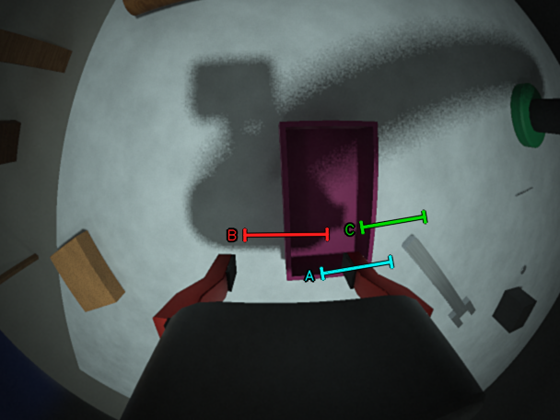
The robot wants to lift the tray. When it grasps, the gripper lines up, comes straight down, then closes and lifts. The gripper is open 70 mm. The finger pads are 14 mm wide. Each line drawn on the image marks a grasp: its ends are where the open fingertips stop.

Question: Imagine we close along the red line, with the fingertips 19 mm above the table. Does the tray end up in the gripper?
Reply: Yes
